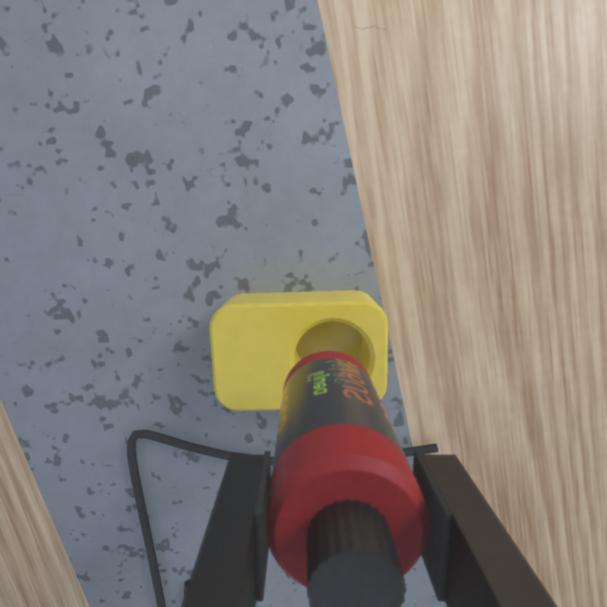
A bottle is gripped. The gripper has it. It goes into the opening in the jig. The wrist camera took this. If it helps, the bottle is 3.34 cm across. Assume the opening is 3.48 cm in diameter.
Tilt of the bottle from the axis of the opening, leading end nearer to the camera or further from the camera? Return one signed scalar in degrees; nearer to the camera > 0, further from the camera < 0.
0

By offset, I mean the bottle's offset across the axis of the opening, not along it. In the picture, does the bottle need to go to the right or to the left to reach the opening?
It needs to go to the right.
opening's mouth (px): [332, 359]
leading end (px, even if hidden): [327, 391]
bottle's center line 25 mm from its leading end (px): [332, 425]
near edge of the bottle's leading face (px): [320, 355]
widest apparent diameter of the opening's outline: 77 px
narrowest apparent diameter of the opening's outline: 73 px
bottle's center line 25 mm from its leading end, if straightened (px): [332, 425]
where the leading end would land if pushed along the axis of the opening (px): [323, 363]
